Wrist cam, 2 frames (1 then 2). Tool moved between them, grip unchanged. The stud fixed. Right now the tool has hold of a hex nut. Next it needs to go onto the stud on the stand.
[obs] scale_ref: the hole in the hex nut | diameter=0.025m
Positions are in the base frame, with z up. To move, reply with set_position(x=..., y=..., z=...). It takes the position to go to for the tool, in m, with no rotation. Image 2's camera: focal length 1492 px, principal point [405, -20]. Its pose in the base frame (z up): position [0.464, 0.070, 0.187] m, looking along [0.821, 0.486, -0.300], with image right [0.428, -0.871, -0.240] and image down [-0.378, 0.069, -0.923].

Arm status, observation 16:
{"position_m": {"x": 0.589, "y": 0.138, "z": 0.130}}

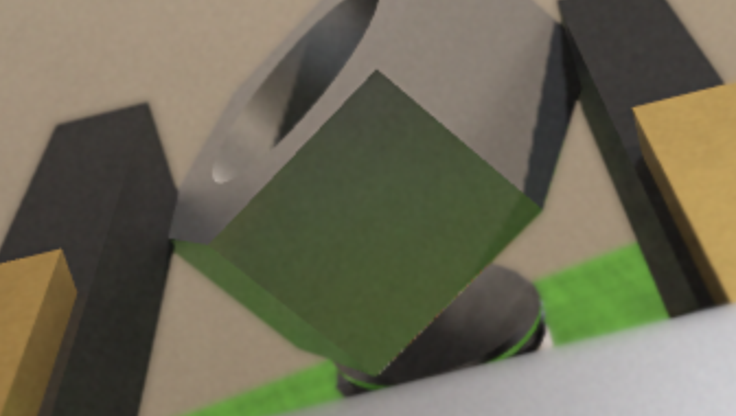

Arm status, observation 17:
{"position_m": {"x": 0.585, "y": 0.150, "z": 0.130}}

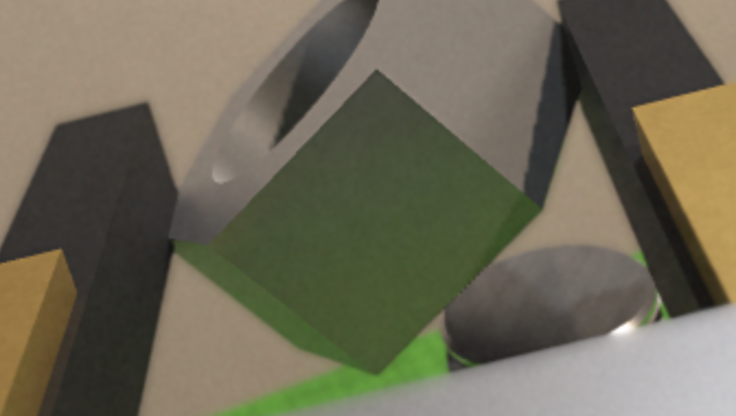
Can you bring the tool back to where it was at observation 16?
set_position(x=0.589, y=0.138, z=0.130)
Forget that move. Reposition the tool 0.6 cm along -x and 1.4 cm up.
set_position(x=0.579, y=0.150, z=0.144)
